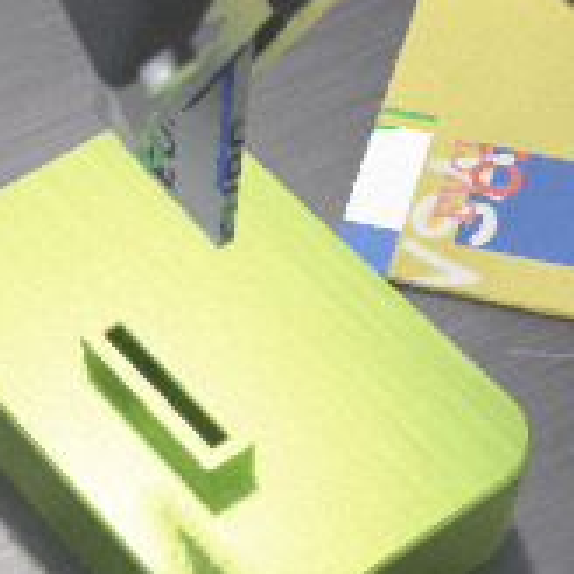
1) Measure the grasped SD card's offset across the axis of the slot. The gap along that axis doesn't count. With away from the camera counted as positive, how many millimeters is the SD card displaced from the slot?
2.6 mm
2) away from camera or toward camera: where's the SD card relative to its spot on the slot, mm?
away from camera, 2.6 mm
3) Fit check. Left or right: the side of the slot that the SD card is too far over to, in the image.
Right
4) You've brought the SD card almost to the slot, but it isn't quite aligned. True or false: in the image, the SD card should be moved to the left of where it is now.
True
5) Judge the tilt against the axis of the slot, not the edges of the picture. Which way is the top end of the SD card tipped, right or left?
It's tipped right.
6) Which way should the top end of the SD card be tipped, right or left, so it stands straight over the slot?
It should be tipped left.
